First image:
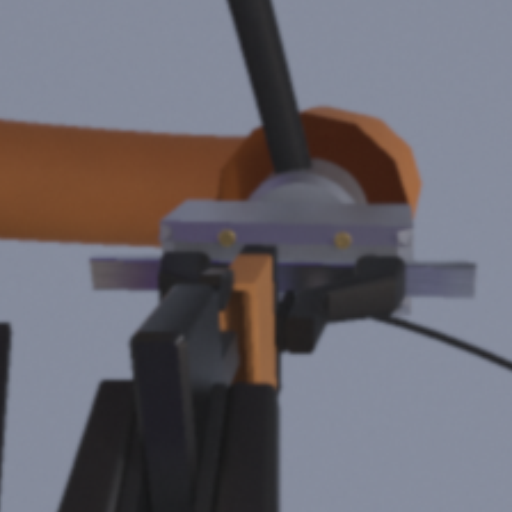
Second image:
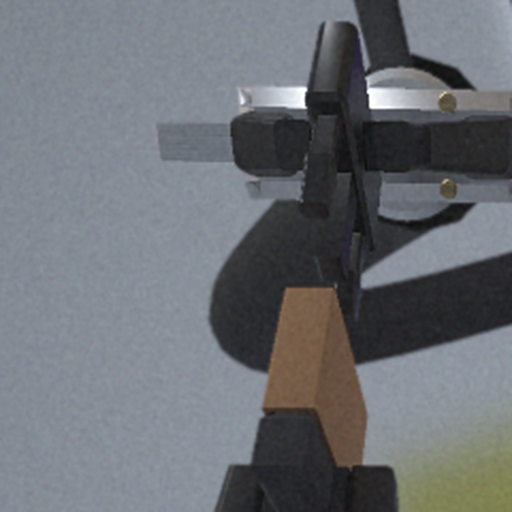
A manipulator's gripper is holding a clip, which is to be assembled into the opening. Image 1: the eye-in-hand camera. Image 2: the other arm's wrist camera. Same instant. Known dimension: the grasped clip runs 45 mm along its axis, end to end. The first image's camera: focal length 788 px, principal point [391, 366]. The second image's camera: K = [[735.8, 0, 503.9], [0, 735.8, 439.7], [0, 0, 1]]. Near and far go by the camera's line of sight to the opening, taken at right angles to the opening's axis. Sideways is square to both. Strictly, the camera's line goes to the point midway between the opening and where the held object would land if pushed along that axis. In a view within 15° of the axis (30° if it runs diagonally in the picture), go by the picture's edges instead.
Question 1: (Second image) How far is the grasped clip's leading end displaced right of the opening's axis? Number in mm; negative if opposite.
-3
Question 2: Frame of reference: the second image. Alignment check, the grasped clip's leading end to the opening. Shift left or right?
right
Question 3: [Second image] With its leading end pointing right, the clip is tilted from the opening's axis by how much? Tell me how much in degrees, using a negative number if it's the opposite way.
1
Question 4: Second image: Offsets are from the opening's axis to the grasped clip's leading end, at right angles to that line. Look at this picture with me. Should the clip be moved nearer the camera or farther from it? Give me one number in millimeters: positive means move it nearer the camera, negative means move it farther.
-9 mm
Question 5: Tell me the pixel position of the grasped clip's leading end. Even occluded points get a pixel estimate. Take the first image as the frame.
[226, 346]
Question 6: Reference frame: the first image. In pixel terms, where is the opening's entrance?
[240, 370]
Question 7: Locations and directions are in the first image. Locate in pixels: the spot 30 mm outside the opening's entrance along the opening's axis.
[209, 436]
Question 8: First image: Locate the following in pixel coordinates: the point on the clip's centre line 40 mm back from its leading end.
[176, 446]
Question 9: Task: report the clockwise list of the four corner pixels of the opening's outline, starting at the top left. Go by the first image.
[222, 289], [249, 289], [256, 444], [232, 443]
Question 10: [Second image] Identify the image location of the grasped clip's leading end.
[330, 270]
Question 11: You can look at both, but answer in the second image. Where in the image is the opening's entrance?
[332, 358]
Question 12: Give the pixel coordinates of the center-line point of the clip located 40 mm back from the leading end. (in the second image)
[351, 126]
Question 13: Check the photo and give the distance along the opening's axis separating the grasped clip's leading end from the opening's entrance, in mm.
12 mm
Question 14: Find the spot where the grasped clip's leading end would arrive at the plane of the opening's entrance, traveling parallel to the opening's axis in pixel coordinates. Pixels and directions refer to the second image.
[321, 322]
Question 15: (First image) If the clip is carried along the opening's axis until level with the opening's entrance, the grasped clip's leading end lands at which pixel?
[237, 325]
